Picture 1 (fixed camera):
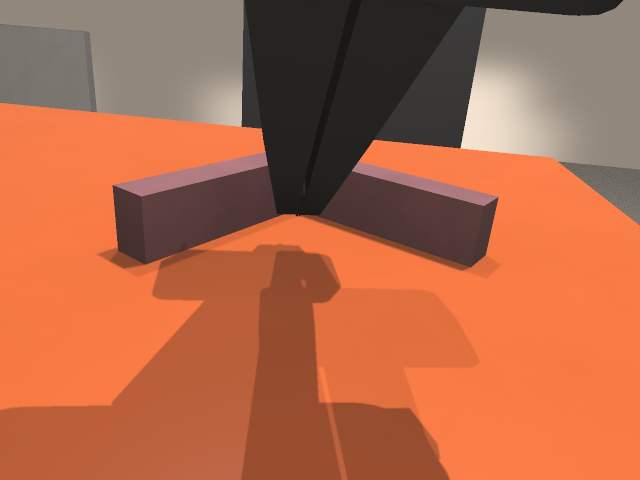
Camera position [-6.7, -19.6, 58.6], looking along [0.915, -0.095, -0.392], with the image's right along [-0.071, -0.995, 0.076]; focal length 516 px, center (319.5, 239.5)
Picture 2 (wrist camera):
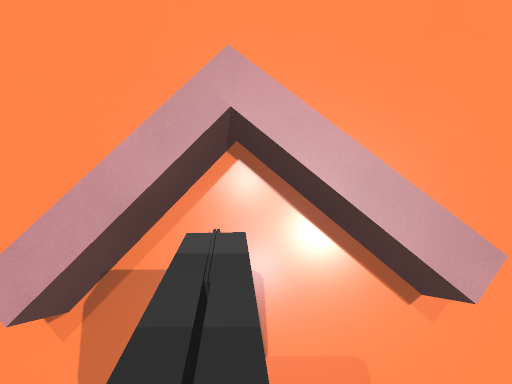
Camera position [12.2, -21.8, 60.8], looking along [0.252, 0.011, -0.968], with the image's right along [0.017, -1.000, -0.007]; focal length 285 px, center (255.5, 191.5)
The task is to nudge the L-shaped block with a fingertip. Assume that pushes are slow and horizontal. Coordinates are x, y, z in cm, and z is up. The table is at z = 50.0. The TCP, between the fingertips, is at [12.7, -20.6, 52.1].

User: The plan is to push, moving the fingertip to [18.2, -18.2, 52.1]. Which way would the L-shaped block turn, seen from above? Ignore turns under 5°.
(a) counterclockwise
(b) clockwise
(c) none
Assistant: b

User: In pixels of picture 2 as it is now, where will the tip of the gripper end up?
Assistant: [158, 87]

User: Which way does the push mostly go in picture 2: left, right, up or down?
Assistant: up

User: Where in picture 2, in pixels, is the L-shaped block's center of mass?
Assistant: [238, 183]

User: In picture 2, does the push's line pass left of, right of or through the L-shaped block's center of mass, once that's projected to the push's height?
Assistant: Left of it
